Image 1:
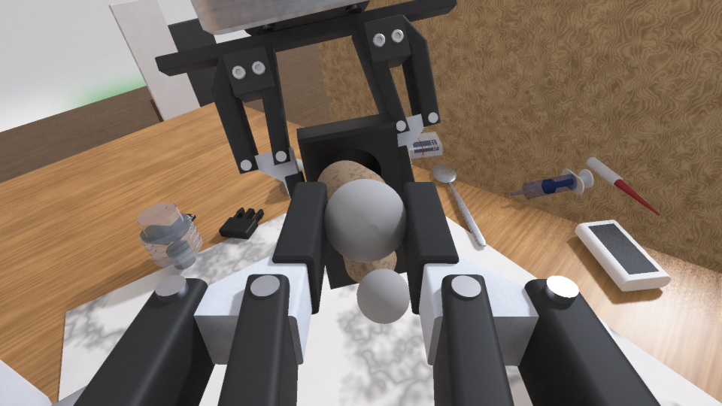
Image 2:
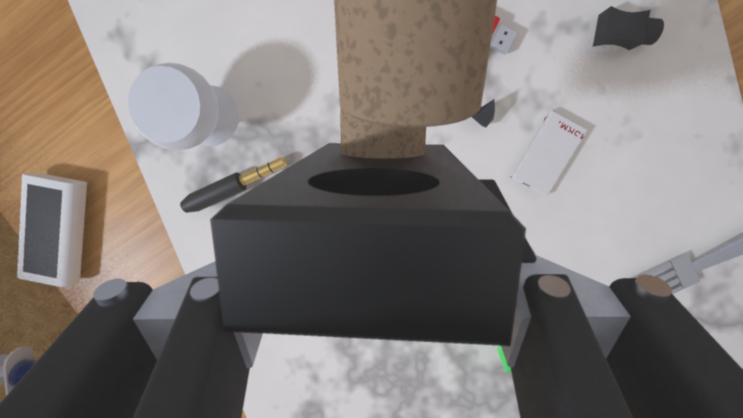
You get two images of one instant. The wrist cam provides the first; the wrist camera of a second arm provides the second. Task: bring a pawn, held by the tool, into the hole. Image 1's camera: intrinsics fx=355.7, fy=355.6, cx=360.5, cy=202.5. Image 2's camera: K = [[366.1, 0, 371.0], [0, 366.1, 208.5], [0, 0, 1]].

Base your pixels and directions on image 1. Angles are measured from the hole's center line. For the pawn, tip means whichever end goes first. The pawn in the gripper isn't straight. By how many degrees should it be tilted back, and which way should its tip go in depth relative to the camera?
15°, tip toward the camera

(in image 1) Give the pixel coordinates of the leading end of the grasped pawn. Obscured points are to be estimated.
[345, 189]

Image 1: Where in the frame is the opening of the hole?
[354, 175]

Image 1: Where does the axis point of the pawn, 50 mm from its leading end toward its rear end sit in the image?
[365, 220]

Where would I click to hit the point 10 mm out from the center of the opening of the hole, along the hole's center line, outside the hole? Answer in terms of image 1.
[359, 185]

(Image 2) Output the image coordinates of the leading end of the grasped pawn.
[409, 104]

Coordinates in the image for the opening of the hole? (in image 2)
[373, 179]

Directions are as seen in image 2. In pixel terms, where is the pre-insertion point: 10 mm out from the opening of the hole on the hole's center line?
[374, 119]

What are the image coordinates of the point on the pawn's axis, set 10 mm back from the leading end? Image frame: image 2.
[412, 36]

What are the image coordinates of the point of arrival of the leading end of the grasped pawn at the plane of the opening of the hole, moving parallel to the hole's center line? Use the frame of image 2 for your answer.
[406, 180]

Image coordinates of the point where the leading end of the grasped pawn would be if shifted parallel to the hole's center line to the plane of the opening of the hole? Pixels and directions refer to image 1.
[341, 177]

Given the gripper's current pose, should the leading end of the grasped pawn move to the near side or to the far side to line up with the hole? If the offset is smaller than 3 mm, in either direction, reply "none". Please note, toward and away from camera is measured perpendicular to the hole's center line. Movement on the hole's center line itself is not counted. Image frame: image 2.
none

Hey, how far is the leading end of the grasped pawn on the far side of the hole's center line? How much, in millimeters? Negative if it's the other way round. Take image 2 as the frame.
-0.5

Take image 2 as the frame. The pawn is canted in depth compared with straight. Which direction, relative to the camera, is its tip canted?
Away from the camera

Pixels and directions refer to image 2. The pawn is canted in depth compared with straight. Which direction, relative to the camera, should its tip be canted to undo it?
Toward the camera
